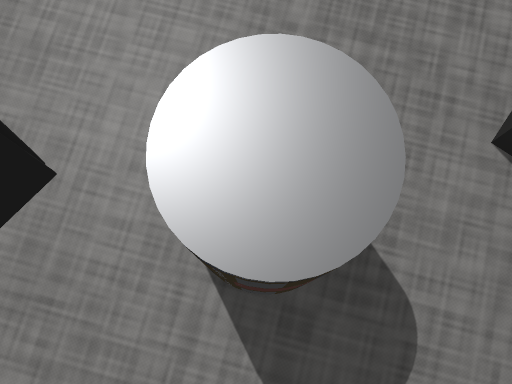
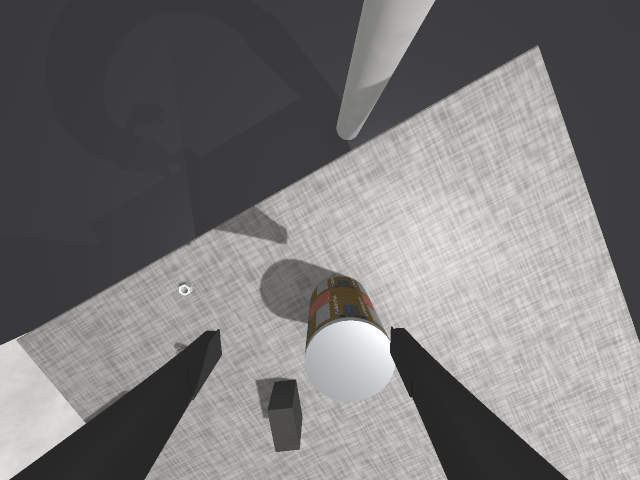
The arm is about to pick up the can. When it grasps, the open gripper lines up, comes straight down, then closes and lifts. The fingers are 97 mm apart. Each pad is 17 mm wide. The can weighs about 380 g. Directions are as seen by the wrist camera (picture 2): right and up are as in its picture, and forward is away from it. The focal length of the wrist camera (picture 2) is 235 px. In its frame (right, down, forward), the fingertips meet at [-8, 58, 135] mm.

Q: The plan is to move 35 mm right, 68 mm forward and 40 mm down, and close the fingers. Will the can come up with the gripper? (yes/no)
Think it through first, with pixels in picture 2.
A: Open fingertips: [294, 354] and [407, 352]
Their height above the table: 98 mm
Way in: clear.
The fingers overlap it by 12 mm from their tips.
Width at the pads: 73 mm
Once gripped, the pads press on it head-on.
Weight: about 380 g
Center of mass: [343, 326], 1 mm horizontally from the middle of where it's gripped
The pads can hold that.
Answer: yes
